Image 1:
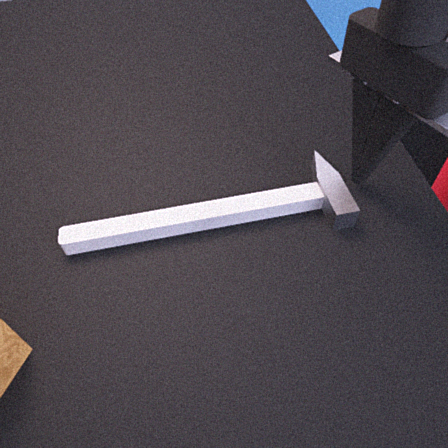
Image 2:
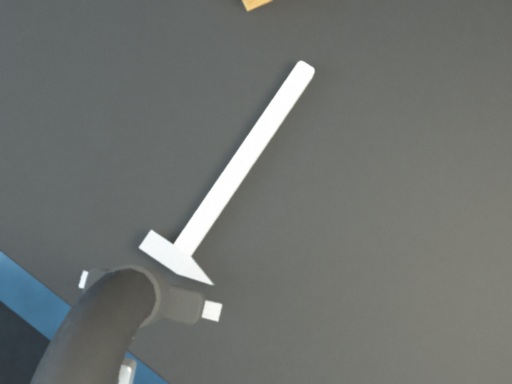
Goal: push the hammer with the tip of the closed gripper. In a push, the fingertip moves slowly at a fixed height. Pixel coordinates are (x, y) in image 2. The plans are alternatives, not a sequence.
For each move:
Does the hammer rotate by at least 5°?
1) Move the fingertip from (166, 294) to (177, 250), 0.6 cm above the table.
No.
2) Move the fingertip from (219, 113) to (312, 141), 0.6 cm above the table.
Yes.
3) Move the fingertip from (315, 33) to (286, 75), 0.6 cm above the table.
No.
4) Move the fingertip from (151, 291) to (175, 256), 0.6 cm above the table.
No.
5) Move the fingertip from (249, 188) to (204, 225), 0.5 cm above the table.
Yes.
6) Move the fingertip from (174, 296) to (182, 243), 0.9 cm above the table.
No.
